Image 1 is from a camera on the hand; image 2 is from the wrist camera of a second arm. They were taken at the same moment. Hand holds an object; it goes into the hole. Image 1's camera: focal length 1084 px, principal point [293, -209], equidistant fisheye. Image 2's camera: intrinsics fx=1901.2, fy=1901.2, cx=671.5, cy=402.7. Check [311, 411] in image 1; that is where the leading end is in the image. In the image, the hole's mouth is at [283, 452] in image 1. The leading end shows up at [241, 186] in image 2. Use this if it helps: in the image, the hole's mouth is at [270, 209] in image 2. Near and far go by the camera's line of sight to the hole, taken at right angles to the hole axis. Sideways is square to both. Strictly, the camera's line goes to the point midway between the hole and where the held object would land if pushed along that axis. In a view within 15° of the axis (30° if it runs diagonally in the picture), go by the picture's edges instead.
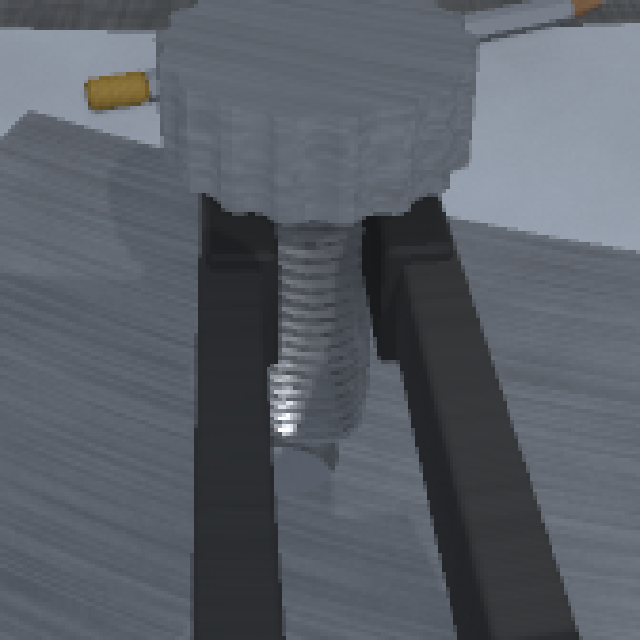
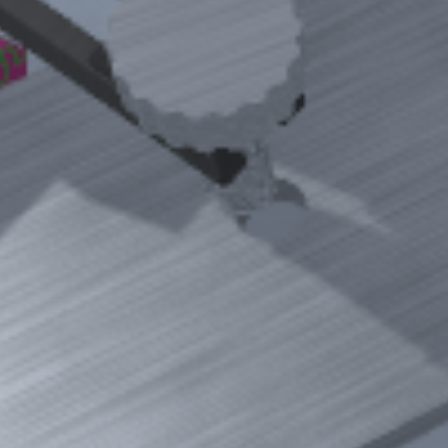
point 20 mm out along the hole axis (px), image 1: [284, 346]
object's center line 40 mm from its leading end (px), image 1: [316, 108]
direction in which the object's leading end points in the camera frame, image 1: [0.00, 0.97, 0.23]
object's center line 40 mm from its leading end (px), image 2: [210, 60]
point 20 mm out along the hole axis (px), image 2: [247, 147]
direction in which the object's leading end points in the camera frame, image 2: [-0.09, 0.37, 0.92]
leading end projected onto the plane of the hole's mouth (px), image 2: [253, 216]
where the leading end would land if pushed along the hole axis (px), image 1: [309, 461]
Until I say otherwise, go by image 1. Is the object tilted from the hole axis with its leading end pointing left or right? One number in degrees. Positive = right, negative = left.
1
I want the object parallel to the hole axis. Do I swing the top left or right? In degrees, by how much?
right, 1°
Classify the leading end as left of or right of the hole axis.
right
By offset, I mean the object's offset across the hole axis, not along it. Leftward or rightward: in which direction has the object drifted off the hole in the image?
Rightward
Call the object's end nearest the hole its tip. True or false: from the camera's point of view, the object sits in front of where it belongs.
True
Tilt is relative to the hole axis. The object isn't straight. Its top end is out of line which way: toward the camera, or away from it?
away
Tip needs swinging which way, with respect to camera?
Away from the camera.
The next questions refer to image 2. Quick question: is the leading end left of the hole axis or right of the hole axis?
left
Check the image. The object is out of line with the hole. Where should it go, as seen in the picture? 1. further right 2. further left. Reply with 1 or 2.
1
